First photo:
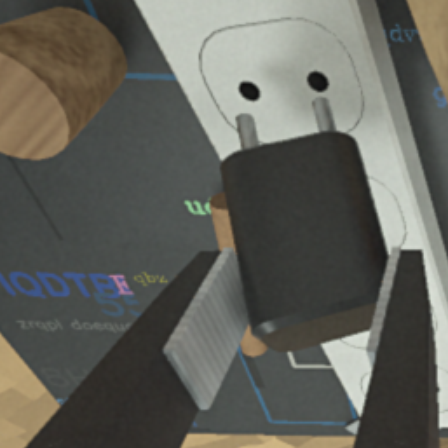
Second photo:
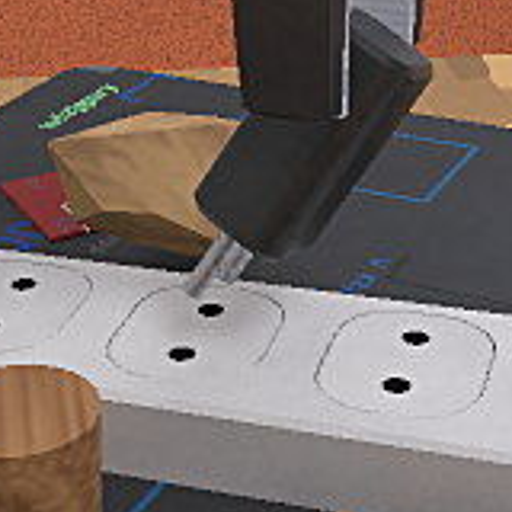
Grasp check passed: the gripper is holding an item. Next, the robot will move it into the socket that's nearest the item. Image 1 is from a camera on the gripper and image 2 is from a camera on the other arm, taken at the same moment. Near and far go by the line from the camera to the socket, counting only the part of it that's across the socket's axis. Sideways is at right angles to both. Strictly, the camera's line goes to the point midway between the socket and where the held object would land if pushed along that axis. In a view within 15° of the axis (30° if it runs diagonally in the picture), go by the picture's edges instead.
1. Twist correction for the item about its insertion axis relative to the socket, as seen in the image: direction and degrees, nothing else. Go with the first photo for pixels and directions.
counterclockwise 7°

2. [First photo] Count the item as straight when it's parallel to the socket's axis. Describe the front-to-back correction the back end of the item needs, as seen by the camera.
Leaning toward the camera

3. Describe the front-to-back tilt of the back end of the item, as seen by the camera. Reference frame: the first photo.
Leaning away from the camera

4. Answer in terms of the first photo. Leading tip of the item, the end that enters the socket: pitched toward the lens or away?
Toward the lens

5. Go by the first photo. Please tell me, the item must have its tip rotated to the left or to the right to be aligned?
To the right.

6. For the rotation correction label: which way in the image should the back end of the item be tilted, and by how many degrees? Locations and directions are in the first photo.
Left, 33°

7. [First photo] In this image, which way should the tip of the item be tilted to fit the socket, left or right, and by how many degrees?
Right, 33 degrees

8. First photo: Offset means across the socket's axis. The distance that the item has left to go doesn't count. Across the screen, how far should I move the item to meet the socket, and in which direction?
2.8 mm to the left

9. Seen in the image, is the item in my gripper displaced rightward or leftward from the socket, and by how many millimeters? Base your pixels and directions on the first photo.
Rightward, 2.8 mm

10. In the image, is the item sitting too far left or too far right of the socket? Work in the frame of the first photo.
Right
